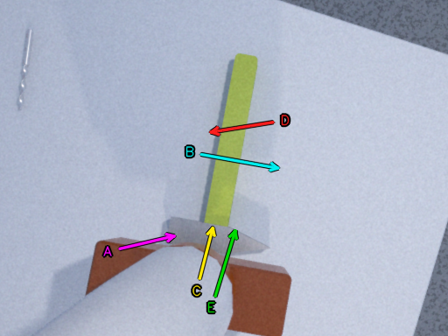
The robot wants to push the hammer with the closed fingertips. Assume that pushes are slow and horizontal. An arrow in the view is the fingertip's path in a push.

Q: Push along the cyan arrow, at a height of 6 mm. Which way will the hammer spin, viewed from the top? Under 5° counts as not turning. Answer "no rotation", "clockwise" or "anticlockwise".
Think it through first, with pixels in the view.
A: The push goes from (201, 154) to (277, 168).
In the view, it goes mostly right.
The center of mass is at (212, 226).
The push's line passes above the center of mass.
Pushing right, above the center of mass, turns it clockwise.
Answer: clockwise
